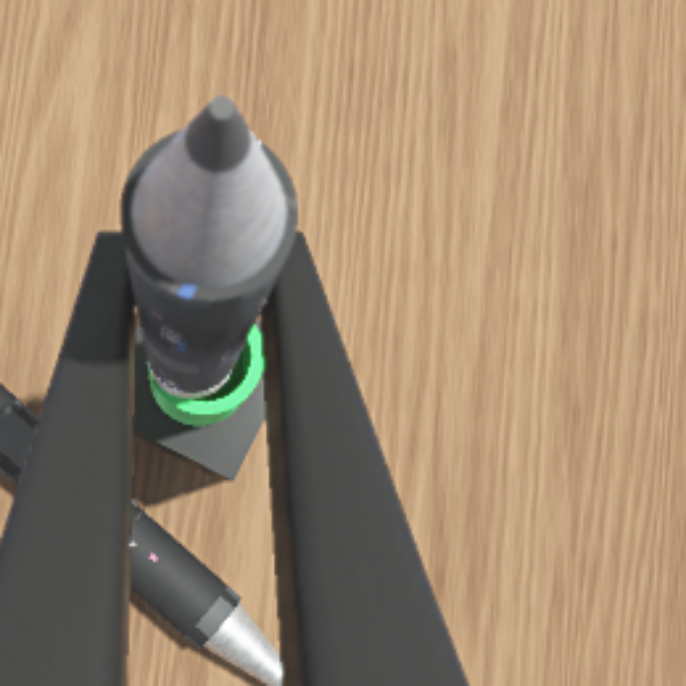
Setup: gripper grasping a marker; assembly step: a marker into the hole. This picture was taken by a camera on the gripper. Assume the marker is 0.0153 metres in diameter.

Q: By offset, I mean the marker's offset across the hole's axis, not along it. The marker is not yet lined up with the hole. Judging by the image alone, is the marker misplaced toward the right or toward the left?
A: Toward the left
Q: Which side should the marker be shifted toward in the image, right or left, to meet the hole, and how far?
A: Right, 2.5 mm
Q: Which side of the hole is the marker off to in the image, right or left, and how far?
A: Left, 2.5 mm
